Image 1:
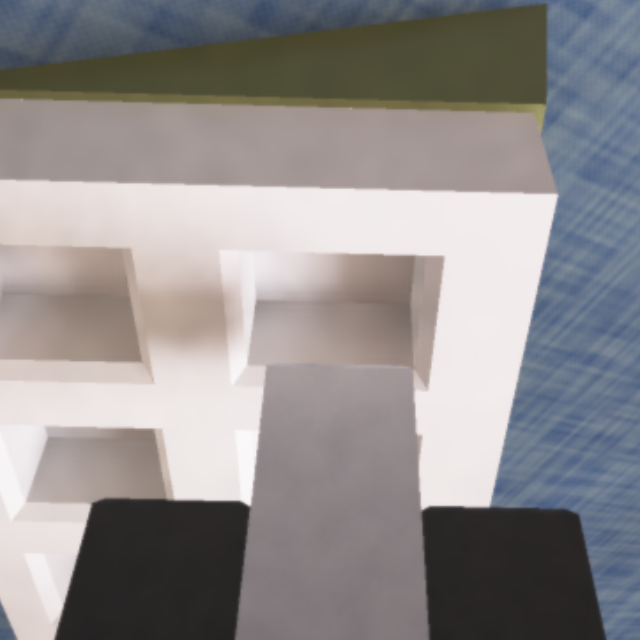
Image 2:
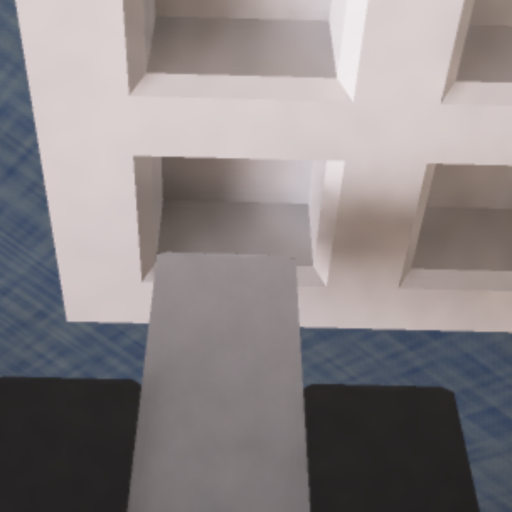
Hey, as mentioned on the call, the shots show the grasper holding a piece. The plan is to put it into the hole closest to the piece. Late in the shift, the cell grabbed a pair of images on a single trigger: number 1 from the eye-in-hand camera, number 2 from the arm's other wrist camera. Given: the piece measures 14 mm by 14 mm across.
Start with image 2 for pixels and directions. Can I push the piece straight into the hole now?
Yes. It's lined up and straight, so slide it straight in.
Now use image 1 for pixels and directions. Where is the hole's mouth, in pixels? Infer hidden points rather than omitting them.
[331, 325]
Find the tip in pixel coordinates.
[338, 401]
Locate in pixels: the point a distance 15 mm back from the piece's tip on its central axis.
[334, 567]
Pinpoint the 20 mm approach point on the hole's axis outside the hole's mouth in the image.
[323, 521]
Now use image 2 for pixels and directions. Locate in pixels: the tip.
[225, 288]
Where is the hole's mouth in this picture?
[236, 225]
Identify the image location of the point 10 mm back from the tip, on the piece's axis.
[222, 387]
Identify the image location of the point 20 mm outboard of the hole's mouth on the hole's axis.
[233, 412]
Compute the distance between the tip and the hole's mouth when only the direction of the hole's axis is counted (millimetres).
8.3
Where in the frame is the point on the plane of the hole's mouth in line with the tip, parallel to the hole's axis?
[227, 221]
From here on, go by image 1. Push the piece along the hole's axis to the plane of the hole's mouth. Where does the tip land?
[340, 330]
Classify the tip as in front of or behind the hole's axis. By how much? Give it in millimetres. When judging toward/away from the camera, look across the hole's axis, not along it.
0.8 mm behind
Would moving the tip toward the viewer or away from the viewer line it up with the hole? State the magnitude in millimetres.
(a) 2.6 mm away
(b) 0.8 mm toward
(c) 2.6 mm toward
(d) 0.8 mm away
b
